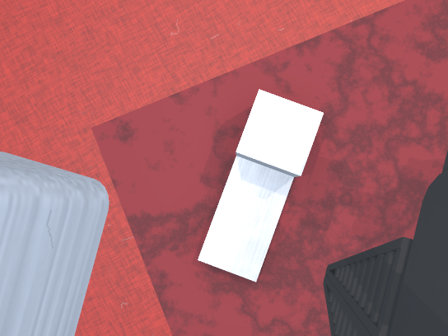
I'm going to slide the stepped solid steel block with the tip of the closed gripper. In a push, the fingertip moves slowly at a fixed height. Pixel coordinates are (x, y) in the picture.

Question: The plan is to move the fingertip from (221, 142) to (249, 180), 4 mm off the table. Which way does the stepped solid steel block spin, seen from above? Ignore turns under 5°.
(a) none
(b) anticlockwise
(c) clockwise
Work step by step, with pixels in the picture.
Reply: In the picture, it goes mostly down.
The center of mass is at (268, 158).
The push's line passes left of the center of mass.
Pushing down, left of the center of mass, turns it counterclockwise.
Answer: b
